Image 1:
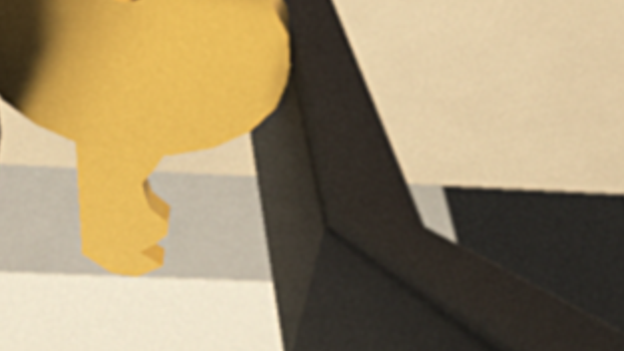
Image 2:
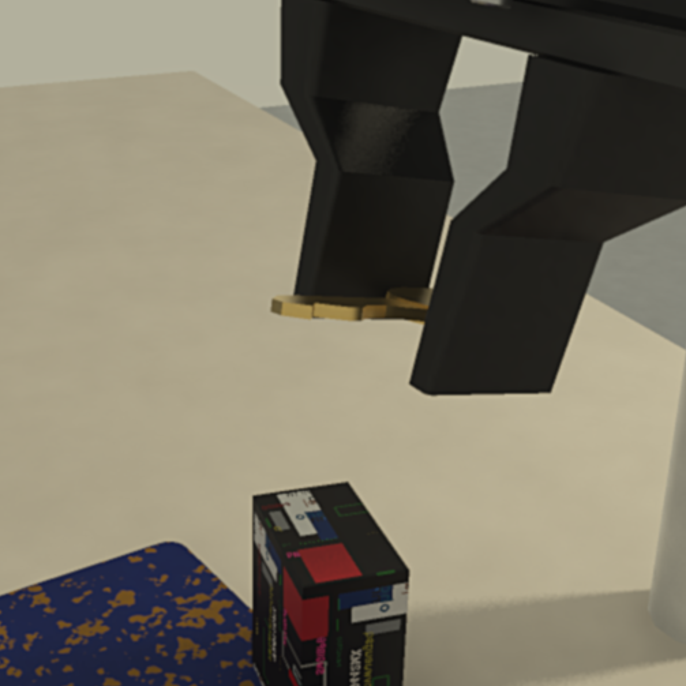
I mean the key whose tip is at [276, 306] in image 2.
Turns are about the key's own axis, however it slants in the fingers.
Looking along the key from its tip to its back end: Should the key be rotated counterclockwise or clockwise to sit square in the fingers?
clockwise

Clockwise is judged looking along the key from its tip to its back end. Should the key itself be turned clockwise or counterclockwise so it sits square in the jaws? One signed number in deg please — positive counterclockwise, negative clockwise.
-9

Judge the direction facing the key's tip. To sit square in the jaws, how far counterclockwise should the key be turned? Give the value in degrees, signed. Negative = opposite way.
-9

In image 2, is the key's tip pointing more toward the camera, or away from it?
toward
